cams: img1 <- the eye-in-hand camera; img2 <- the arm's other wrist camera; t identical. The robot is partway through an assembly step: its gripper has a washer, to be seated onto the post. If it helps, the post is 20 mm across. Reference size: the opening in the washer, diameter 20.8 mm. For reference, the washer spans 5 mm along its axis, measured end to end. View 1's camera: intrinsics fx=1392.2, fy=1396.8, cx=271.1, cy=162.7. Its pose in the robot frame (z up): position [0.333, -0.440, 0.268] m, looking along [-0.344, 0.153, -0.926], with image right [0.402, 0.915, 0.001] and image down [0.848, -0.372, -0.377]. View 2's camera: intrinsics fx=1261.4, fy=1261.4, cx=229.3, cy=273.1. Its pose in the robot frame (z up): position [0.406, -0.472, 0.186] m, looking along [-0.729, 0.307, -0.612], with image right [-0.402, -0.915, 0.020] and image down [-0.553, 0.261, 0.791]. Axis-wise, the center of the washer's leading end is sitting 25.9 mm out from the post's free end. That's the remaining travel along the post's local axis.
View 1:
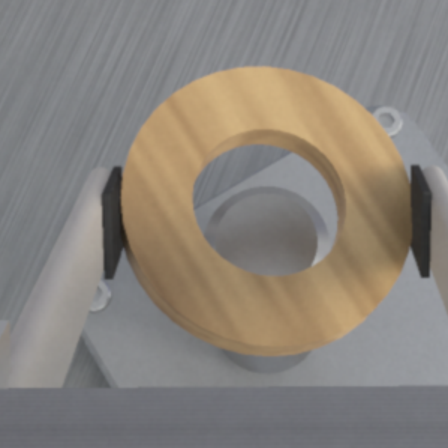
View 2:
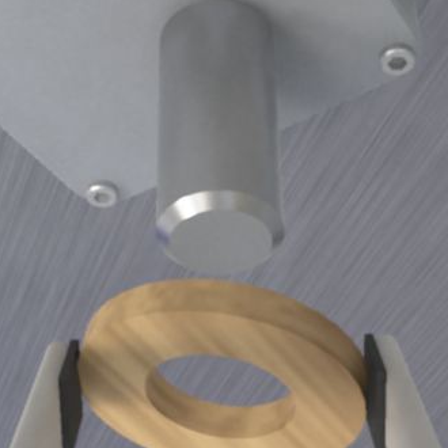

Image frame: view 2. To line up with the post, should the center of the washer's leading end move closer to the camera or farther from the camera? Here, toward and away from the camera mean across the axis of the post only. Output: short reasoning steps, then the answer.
View 2: leading end at (225, 365), post at (220, 243)
View 1: leading end at (263, 214), post at (266, 241)
Let g be the gap along the axis, d the offset away from view 2's camera, and s the offset to the right in view 2
s ≈ 0.4 mm
In view 2 it looks 16.9 mm out along the axis: 0.78 g + 0.63 d = 16.9
In view 1 it looks 3.7 mm out along the axis: 0.32 g + 0.95 d = 3.7
Solving: g = 25.4 mm, d = -4.7 mm
Answer: farther

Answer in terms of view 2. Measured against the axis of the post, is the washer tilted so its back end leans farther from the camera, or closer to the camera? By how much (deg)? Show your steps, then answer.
Leading end at (225, 365)
10 mm back along its center line: (214, 427)
If it were straight, that would be at (227, 428)
The difference has a component of 0.1 px farther from the camera
At about 3.86 px/mm, that's 0.1 / 3.86 = 0.0 mm
Its back end leans asin(0.0 / 10) = 0° that way
Answer: 0°

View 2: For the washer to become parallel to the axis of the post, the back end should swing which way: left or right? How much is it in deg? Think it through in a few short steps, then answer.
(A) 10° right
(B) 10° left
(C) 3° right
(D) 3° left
Leading end at (225, 365)
10 mm back along its center line: (214, 427)
If it were straight, that would be at (227, 428)
The difference has a component of 13.1 px left
At about 7.5 px/mm, that's 13.1 / 7.5 = 1.7 mm
Its back end leans asin(1.7 / 10) = 10° that way, so its leading end points right
Answer: A

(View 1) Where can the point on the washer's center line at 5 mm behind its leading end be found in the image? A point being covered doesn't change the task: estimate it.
(269, 202)

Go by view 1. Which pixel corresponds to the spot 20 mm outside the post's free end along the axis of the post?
(266, 195)

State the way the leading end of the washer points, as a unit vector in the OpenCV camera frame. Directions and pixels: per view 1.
[-0.18, 0.37, 0.91]

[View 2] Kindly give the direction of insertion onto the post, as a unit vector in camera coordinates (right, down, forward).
[-0.02, -0.79, 0.61]

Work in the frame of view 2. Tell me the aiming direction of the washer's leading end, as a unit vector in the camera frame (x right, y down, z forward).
[0.16, -0.78, 0.60]

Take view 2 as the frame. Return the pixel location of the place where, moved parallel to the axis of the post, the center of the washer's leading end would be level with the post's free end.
(222, 222)

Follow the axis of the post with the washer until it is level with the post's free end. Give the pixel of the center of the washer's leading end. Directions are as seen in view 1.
(263, 272)
